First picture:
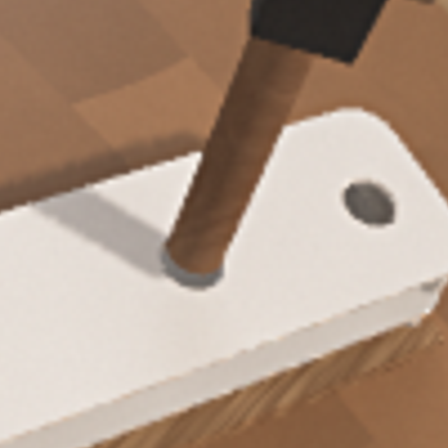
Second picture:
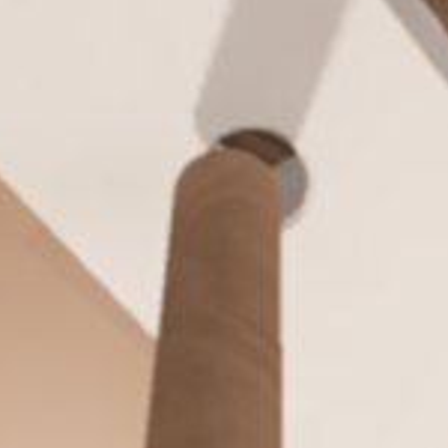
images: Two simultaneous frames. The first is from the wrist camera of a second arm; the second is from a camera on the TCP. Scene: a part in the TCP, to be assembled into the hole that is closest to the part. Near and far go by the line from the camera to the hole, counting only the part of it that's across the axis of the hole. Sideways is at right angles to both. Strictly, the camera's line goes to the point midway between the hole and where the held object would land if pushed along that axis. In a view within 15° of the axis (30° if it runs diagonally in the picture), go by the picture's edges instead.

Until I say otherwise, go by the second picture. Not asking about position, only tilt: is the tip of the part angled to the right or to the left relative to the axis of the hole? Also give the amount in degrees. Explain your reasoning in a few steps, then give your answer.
Tip at [227, 198]
30 mm back along its center line: [220, 331]
If it were straight, that would be at [204, 332]
The difference has a component of 15.3 px to the right
At about 10.45 px/mm, that's 15.3 / 10.45 = 1.5 mm
Its back end leans asin(1.5 / 30) = 3° that way, so its tip points to the left
Answer: Left, 3°
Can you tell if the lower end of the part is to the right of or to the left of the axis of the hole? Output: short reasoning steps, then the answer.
Tip at [227, 198], hole at [253, 182]
Gap along the axis ≈ 6.7 mm
Pushed straight in, it lands at [231, 173]
Its miss has a component of 22.9 px to the left
Scale that way ≈ 8.83 px/mm
Offset = 22.9 / 8.83 = 2.6 mm
Answer: Left
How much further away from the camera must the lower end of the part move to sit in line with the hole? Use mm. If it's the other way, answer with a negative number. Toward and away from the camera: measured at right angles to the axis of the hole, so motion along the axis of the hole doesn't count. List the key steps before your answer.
The second picture: tip at [227, 198], hole at [253, 182]
The first picture: tip at [194, 250], hole at [192, 261]
Let g be the gap along the axis, d the offset away from the second picture's camera, and s the offset to the right in the second picture
s ≈ -2.6 mm
In the second picture it looks 2.2 mm out along the axis: 0.42 g + 0.91 d + 0.01 s = 2.2
In the first picture it looks 2.3 mm out along the axis: 0.64 g + 0.06 d + 0.76 s = 2.3
Solving: g = 6.7 mm, d = -0.7 mm
Answer: 0.7
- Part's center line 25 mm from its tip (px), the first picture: [230, 168]
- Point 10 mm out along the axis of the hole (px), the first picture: [205, 233]
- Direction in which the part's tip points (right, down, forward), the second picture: [-0.08, -0.55, 0.83]
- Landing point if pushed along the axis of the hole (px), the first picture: [186, 269]
